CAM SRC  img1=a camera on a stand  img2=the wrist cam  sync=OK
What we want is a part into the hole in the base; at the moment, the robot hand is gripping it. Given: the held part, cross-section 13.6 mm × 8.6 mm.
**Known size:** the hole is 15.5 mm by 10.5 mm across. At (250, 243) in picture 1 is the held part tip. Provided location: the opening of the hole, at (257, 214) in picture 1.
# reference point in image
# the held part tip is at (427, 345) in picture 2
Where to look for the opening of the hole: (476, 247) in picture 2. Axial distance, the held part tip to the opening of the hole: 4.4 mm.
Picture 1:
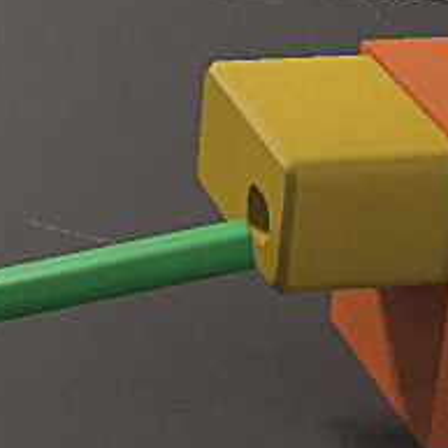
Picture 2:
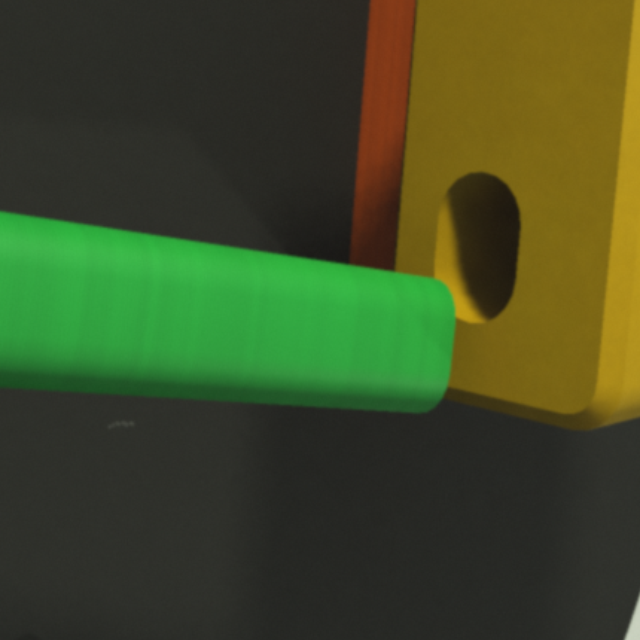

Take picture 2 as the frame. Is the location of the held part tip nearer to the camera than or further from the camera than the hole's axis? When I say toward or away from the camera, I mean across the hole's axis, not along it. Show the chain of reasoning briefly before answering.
Picture 2: tip at (427, 345), hole at (476, 247)
Picture 1: tip at (250, 243), hole at (257, 214)
Let g be the gap along the axis, d the offset away from picture 2's camera, and s the offset downward in picture 2
s ≈ 9.5 mm
In picture 2 it looks 5.2 mm out along the axis: 0.6 g + 0.8 d - 0.05 s = 5.2
In picture 1 it looks 1.7 mm out along the axis: 0.96 g + 0.07 d - 0.29 s = 1.7
Solving: g = 4.4 mm, d = 3.8 mm
Answer: Further
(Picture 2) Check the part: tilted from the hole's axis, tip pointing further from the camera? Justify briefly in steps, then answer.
If it were straight, the part would be seen about 39° from end-on
It's seen about 51° from end-on
Its rear end leans 51 - 39 = 12° further from the camera, so its tip points nearer to the camera
Answer: No
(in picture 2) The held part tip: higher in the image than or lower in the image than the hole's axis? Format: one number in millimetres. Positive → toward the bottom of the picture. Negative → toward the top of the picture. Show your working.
Tip at (427, 345), hole at (476, 247)
Gap along the axis ≈ 4.4 mm
Pushed straight in, it lands at (454, 341)
Its miss has a component of 92.0 px toward the bottom of the picture
Scale that way ≈ 9.73 px/mm
Offset = 92.0 / 9.73 = 9.5 mm
Answer: 9.5
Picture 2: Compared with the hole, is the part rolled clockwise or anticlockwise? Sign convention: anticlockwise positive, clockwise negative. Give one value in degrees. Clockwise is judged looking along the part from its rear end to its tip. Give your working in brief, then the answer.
Across its tip, its midline runs from (420, 412) to (434, 279)
Matched to the hole, that would run from (415, 411) to (439, 279)
So it's rolled about 6° anticlockwise
Answer: 6
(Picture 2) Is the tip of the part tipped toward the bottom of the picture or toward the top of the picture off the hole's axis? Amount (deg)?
Down, 10°
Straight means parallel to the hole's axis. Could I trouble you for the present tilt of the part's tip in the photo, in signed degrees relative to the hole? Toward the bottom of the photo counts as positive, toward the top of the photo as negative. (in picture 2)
+10°
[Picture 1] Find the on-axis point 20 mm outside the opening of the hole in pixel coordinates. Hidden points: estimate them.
(164, 219)
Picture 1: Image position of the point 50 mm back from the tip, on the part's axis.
(8, 293)
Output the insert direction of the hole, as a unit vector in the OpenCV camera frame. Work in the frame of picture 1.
[0.98, -0.07, 0.18]
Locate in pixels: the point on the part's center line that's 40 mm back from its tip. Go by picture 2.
(41, 304)
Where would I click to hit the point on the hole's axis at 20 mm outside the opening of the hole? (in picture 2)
(342, 252)
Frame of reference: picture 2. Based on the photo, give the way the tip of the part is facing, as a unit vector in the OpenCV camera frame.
[0.72, 0.13, 0.68]
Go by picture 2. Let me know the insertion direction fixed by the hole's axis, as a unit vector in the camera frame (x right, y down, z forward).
[0.57, -0.02, 0.82]
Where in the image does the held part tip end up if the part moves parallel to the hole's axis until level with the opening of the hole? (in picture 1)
(271, 242)
